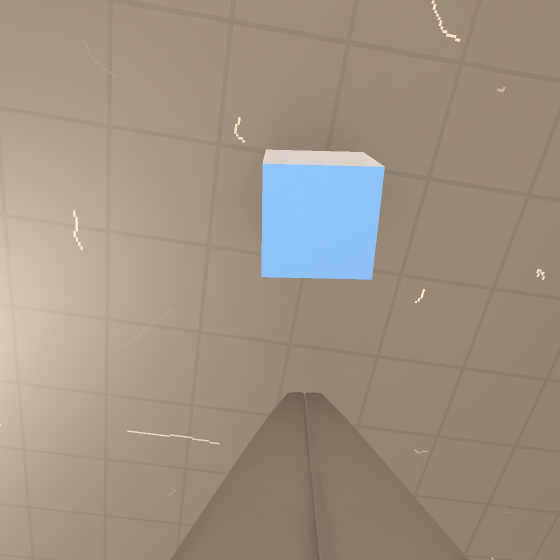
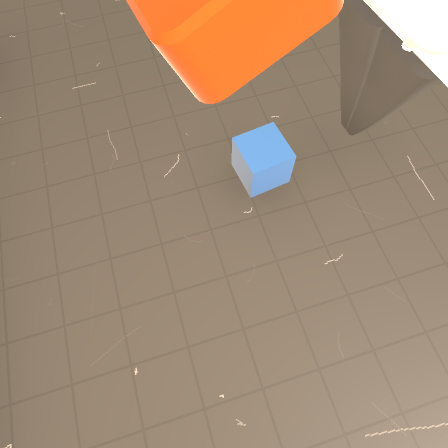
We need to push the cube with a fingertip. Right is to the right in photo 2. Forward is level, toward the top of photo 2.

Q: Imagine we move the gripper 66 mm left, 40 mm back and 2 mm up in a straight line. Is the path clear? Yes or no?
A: No
